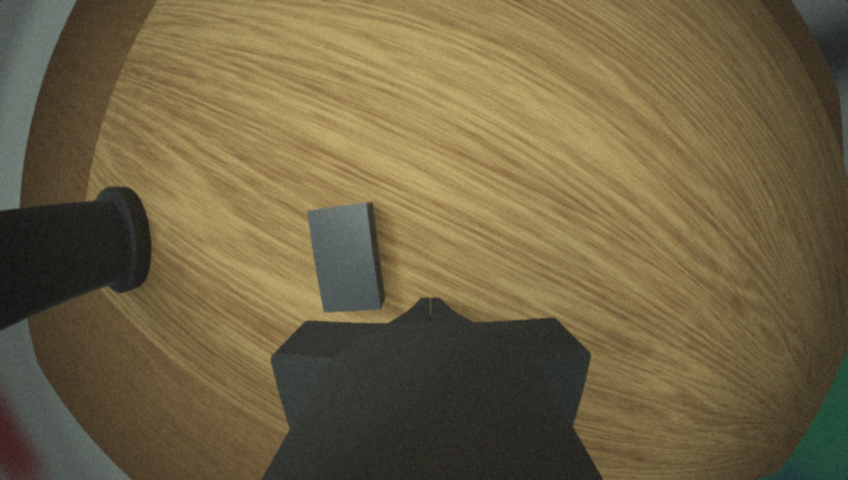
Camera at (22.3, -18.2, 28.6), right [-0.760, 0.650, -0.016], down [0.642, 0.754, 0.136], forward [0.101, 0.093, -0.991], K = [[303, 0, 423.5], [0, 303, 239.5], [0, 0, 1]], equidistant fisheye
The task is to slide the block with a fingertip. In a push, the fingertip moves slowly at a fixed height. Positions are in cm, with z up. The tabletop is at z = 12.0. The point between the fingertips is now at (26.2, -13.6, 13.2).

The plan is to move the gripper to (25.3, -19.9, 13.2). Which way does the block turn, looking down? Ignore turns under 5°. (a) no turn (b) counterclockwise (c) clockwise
b

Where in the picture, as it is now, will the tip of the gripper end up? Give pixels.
(364, 210)

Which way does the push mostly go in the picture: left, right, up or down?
up

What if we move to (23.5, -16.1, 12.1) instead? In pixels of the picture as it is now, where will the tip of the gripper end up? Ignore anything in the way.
(438, 241)

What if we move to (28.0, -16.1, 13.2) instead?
(374, 298)

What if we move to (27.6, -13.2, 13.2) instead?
(415, 332)
